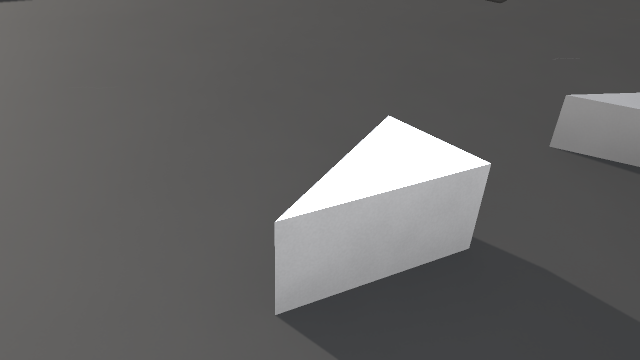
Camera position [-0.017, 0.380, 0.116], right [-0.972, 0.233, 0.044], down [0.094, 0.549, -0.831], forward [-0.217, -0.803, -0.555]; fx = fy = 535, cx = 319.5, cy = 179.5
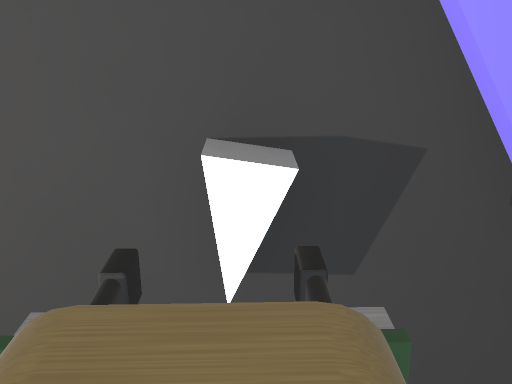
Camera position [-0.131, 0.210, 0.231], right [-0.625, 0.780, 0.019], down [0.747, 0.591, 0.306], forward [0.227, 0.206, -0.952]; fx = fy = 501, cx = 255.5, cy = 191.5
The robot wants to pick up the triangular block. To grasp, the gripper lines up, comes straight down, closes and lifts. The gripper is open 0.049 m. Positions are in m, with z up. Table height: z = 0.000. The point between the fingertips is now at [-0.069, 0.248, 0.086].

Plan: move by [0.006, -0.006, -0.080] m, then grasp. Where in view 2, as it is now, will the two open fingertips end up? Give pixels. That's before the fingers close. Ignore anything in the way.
[155, 196] and [259, 195]

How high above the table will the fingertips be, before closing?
0.007 m

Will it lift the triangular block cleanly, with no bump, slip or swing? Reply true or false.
false
